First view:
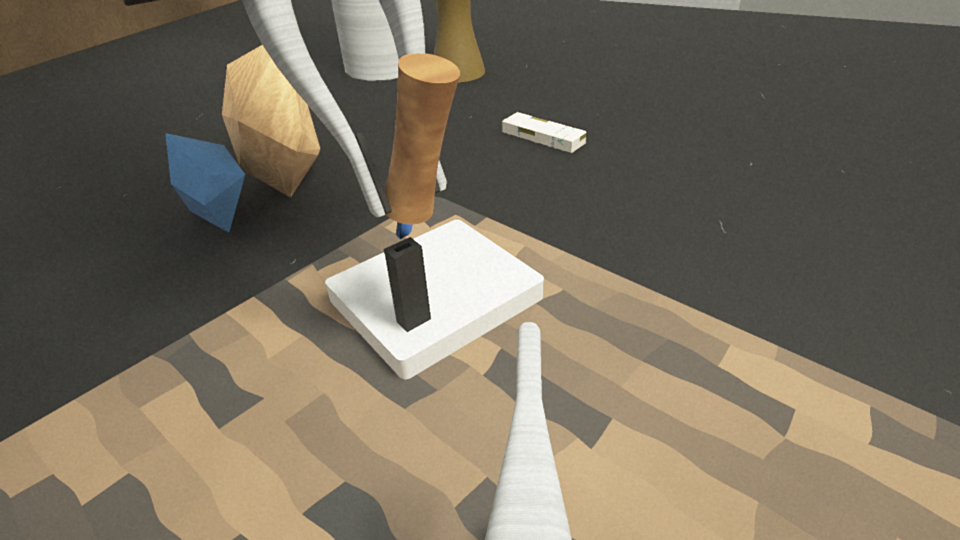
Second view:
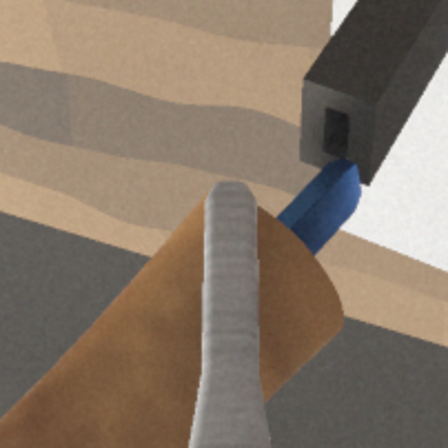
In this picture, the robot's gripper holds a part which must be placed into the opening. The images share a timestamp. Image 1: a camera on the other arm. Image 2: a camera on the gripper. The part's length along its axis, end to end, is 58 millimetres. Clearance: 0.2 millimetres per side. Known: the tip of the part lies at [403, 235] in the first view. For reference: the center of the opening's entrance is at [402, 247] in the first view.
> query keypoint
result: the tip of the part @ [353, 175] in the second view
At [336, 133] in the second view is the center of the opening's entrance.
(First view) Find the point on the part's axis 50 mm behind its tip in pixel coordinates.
[424, 96]
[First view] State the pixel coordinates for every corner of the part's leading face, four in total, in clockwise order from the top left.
[397, 237], [406, 232], [409, 234], [400, 239]
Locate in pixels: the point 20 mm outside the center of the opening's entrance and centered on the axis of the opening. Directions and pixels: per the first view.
[394, 193]
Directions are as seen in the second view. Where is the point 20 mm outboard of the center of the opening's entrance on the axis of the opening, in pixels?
[236, 290]
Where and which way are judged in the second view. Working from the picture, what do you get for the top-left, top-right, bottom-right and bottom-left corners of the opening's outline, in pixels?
[325, 106], [350, 114], [346, 160], [322, 151]
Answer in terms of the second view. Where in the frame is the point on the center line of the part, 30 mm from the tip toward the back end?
[125, 416]
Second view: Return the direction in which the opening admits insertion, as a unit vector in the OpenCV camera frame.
[0.51, -0.53, 0.68]
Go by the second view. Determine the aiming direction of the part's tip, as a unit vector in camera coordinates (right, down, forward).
[0.69, -0.55, 0.47]
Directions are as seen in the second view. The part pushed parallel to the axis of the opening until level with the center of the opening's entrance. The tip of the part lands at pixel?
[362, 160]
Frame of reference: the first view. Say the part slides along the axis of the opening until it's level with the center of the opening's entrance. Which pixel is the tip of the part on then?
[404, 241]
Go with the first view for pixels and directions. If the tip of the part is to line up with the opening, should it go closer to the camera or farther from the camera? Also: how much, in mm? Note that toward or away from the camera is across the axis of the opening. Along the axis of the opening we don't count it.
closer, 3 mm
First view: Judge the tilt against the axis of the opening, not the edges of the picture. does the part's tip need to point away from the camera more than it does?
no
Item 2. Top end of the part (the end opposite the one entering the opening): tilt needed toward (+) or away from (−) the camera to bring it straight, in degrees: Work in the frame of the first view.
-9°
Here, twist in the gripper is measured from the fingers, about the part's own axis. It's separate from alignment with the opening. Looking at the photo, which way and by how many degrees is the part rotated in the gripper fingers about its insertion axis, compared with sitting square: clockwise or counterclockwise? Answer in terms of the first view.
counterclockwise, 9°
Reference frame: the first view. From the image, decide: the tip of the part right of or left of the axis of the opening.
right
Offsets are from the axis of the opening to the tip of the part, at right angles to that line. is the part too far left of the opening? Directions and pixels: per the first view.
no
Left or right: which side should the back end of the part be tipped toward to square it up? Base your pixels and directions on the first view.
Left
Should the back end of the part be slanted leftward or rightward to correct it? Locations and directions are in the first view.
It should be slanted leftward.
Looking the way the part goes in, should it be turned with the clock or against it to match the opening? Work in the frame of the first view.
With it
